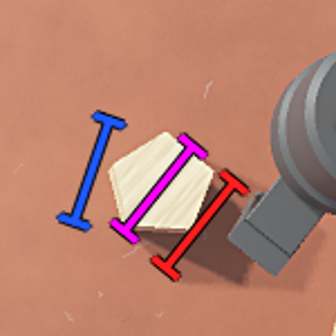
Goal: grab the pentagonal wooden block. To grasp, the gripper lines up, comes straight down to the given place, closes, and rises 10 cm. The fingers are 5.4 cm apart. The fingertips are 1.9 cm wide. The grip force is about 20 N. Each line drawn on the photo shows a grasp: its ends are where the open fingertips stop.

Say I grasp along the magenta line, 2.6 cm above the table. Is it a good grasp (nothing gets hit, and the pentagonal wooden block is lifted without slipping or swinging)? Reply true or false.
true
